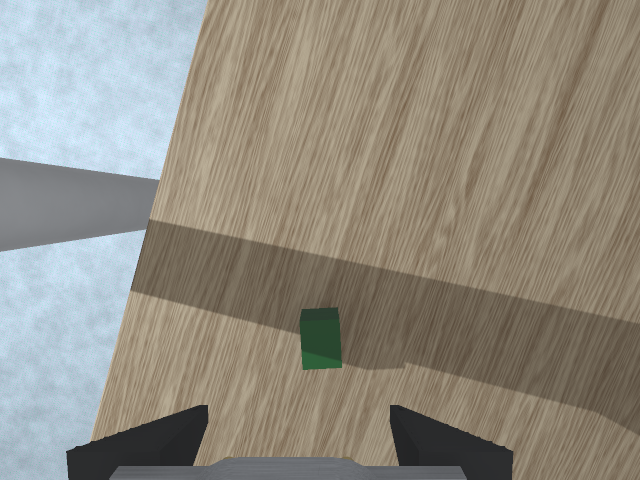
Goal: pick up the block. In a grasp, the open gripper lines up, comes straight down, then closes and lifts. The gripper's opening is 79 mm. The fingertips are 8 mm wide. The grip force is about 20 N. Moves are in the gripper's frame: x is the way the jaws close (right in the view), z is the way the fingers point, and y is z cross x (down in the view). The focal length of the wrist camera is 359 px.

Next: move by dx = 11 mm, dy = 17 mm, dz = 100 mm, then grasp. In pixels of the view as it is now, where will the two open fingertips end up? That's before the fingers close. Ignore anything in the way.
(267, 354) and (377, 354)

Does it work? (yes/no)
no
